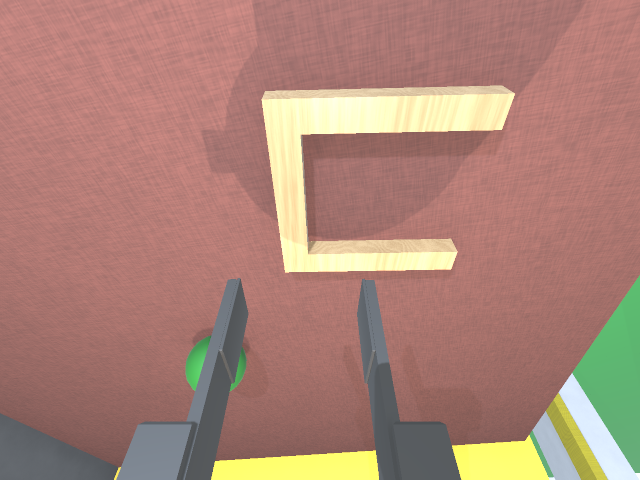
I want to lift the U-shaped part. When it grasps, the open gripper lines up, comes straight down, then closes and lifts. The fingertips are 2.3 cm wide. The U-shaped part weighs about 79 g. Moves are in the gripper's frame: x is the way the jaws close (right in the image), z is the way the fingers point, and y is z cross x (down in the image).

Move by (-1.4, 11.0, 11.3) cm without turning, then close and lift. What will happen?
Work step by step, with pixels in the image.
Open fingertips: (268, 276) and (320, 276)
Their height above the table: 0.8 cm
Way in: clear.
Between the pads: nothing. They close 0.3 cm to the side of it.
Answer: The fingers miss it, and close on air.

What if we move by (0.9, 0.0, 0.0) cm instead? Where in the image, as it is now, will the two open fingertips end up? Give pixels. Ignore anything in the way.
(266, 296) and (380, 297)

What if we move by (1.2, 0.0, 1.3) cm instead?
(276, 273) and (382, 273)

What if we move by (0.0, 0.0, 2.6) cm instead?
(254, 253) and (353, 253)

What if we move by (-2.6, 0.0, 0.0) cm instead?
(180, 296) and (295, 296)

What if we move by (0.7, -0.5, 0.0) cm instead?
(261, 288) and (378, 289)

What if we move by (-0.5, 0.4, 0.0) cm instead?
(233, 302) and (345, 302)

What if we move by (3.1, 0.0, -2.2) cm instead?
(321, 346) and (452, 346)
